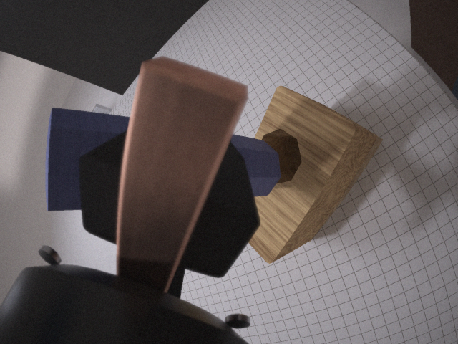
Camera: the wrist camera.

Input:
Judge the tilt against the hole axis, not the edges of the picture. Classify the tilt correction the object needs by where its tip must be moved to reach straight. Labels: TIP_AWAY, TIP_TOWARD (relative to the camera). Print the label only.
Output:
TIP_TOWARD

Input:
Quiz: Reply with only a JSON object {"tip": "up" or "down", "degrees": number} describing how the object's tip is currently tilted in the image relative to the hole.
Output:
{"tip": "down", "degrees": 3.4}

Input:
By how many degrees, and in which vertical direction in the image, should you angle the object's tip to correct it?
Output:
3.4° up

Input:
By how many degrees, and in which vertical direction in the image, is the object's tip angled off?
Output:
3.4° down

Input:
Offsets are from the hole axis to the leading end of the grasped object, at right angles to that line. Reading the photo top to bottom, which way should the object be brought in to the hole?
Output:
Toward the top

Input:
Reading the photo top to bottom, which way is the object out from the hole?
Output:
Toward the bottom

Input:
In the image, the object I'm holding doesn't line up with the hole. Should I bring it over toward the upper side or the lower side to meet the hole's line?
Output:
upper

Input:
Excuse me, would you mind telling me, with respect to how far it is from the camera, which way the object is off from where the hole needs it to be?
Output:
Too far from the camera

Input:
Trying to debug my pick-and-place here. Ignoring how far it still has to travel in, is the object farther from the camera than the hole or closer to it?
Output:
Farther

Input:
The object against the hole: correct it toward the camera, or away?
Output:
toward the camera
